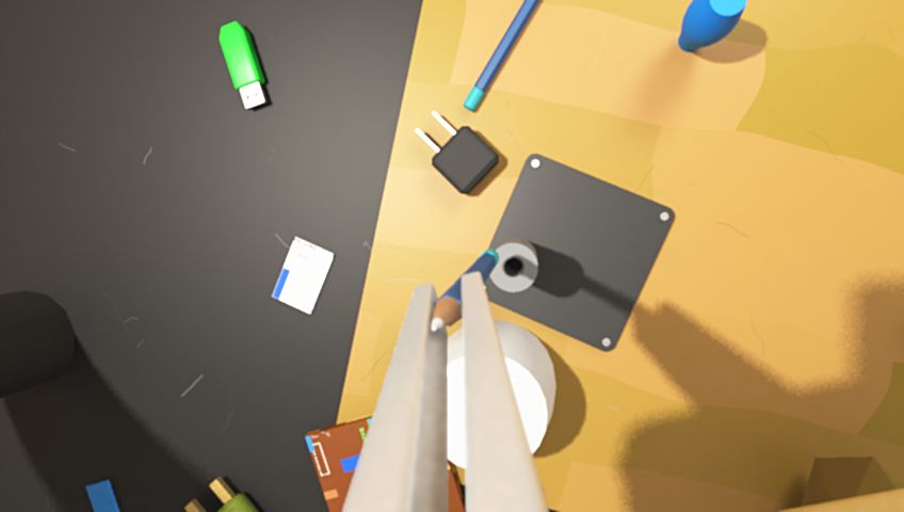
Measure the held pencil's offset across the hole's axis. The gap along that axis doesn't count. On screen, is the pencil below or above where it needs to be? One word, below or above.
above
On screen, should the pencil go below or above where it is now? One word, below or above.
below
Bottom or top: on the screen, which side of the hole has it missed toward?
top
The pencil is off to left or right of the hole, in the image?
Left
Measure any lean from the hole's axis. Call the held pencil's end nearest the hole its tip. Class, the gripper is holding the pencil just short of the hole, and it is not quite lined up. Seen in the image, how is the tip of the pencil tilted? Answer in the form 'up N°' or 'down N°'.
up 3°
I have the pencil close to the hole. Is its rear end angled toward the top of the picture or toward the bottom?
Bottom
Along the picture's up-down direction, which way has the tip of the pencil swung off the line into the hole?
Upward
